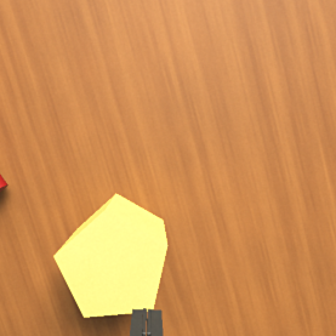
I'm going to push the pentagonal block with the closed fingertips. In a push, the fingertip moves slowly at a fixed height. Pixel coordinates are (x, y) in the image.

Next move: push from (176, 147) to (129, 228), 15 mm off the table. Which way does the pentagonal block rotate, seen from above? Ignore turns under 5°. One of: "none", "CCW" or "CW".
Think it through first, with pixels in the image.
In the image, it goes mostly down.
The center of mass is at (117, 251). Projected to the push's height, it's at (119, 246).
The push's line passes through the center of mass.
Pushing down, through the center of mass, slides it with almost no turn.
Answer: none
